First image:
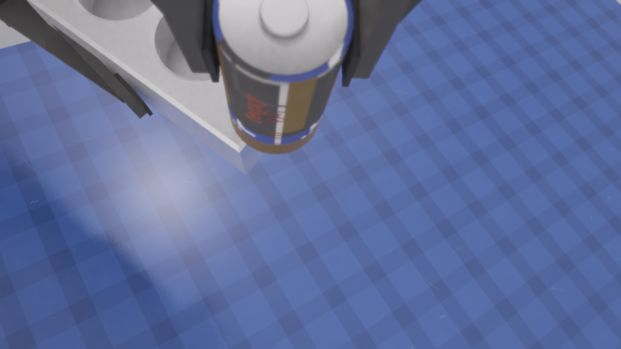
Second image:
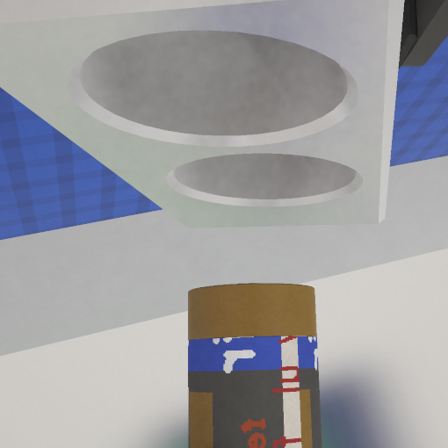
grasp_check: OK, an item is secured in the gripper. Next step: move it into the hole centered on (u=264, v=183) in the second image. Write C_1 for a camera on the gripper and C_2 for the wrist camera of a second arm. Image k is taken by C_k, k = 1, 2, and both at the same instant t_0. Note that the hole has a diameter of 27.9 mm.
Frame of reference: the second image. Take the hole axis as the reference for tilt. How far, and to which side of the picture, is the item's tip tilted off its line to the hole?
2.2° to the left

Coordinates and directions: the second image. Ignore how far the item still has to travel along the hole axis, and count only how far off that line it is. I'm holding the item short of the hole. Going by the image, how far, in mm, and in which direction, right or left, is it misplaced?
2.0 mm, left

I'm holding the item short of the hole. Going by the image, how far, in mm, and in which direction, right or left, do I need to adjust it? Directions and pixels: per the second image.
2.0 mm, right

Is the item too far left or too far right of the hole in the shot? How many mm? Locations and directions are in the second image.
Left, 2.0 mm

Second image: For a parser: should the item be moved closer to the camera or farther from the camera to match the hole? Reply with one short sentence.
It should be moved closer to the camera.
